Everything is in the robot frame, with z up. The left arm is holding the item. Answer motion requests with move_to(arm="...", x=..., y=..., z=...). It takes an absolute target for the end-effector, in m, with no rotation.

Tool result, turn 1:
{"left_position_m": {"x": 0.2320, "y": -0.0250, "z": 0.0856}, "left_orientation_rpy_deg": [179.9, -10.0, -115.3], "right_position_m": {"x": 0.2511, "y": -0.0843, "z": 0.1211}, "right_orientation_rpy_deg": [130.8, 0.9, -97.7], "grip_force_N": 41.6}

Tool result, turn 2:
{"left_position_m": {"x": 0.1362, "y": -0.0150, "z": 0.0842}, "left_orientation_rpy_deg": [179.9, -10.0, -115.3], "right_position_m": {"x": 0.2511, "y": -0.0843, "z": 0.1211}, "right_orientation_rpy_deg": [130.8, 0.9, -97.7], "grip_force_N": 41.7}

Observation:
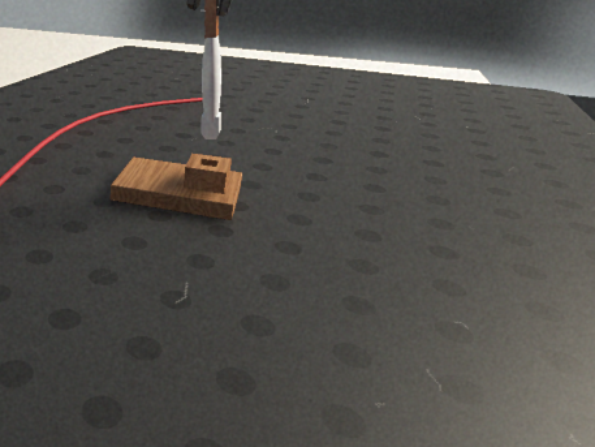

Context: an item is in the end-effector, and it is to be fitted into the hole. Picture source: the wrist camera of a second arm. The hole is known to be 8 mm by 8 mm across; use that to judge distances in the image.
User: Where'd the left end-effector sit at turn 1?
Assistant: {"x": 0.2320, "y": -0.0250, "z": 0.0856}
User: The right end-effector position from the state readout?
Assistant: {"x": 0.2511, "y": -0.0843, "z": 0.1211}
